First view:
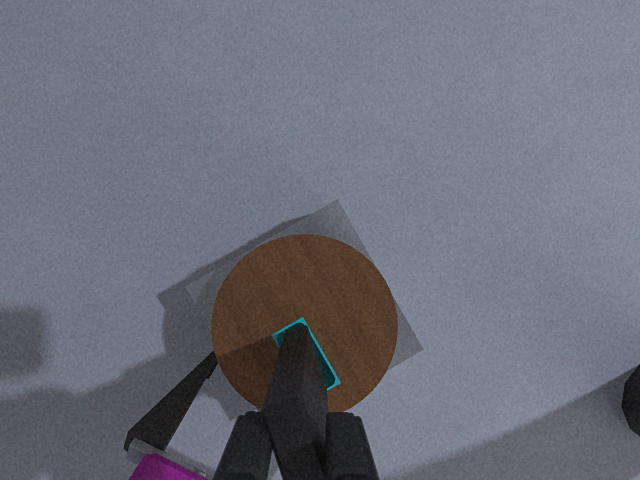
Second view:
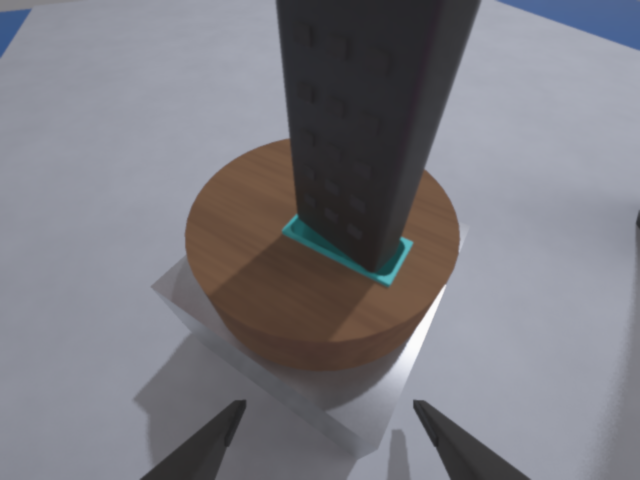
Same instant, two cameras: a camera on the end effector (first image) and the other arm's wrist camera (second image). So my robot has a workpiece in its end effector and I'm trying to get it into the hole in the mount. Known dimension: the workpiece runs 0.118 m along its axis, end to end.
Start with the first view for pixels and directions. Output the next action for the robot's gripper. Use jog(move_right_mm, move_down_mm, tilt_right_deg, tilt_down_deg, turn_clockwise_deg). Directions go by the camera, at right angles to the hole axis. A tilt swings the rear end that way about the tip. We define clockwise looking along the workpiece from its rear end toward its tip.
jog(0.5, 0.6, 1, -1, -12)
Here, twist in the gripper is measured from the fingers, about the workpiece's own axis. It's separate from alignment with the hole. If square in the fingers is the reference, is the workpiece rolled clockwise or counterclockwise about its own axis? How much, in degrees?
Counterclockwise, 19.1°
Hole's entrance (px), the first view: (306, 359)
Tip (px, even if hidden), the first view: (305, 358)
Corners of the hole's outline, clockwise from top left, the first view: (274, 335), (301, 319), (337, 382), (310, 398)
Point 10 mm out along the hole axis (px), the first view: (306, 363)
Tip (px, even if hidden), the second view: (344, 234)
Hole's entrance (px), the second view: (346, 236)
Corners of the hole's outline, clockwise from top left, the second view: (312, 200), (408, 243), (387, 280), (286, 229)
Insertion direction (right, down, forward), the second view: [0.01, 0.63, 0.78]
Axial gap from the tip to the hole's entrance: 0 mm
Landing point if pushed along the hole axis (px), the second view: (344, 235)
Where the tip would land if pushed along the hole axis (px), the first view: (305, 358)
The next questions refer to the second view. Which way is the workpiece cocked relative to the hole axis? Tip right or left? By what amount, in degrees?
Left, 0.1°
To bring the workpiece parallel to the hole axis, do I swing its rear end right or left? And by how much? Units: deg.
Left, 0.1°
